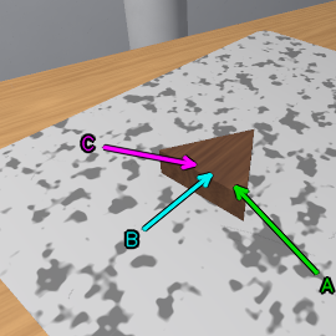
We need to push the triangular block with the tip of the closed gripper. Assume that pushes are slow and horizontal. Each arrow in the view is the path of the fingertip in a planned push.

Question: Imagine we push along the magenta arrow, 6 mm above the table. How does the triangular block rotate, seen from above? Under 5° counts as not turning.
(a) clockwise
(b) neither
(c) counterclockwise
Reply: c
